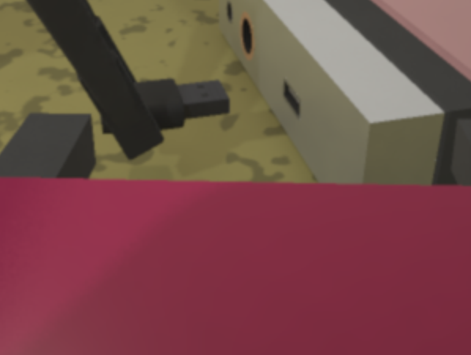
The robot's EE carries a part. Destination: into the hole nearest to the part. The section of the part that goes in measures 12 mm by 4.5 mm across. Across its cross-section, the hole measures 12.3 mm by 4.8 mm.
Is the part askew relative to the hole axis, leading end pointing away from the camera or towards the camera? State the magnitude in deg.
towards, 2.2 degrees

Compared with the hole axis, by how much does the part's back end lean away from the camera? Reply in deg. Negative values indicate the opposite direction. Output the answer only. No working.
+2.2

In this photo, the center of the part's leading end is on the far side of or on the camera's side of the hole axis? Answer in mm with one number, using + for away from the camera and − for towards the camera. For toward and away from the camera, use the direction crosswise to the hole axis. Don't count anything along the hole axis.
-9.1

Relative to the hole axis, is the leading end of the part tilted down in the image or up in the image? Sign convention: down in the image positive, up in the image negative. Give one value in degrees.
-0.3

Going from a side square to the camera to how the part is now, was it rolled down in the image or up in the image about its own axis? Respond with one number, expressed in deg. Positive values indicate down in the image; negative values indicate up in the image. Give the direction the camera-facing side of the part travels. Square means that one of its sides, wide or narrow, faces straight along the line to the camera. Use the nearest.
+26.1
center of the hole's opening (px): [291, 98]
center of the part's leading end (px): [224, 96]
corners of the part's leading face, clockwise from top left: [219, 79], [229, 98], [230, 114], [219, 94]
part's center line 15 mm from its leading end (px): [167, 103]
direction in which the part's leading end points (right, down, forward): [0.97, -0.11, 0.23]
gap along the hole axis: 21.2 mm
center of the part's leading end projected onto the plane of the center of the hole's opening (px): [301, 86]
